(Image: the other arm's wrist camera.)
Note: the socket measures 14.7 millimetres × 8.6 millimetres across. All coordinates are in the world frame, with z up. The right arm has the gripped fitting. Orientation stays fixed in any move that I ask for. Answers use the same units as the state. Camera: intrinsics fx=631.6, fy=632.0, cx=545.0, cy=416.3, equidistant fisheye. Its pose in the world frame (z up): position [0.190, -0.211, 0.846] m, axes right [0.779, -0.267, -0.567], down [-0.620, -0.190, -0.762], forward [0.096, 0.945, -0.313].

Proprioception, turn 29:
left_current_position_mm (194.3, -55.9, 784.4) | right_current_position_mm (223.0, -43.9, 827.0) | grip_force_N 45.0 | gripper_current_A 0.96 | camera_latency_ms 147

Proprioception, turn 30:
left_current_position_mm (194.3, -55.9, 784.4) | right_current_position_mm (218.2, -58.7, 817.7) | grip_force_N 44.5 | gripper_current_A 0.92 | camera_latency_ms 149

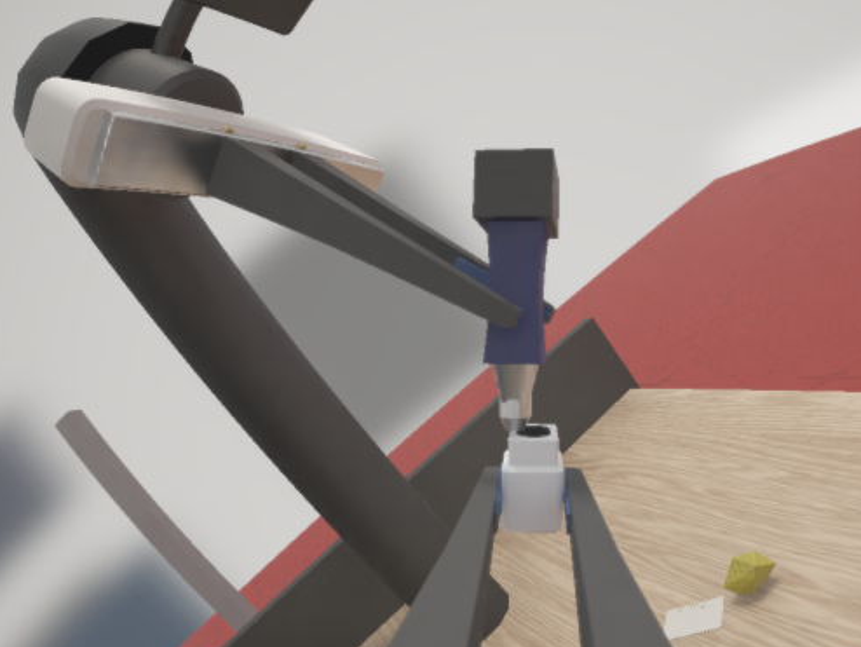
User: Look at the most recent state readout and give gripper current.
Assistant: 0.92 A
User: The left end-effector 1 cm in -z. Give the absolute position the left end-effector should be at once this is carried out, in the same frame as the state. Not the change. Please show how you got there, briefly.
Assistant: Now at (194.3, -55.9, 784.4)
Move by (0.0, 0.0, -10.0)
x: 194.3 + 0.0 = 194.3
y: -55.9 + 0.0 = -55.9
z: 784.4 - 10.0 = 774.4
=> (194.3, -55.9, 774.4)
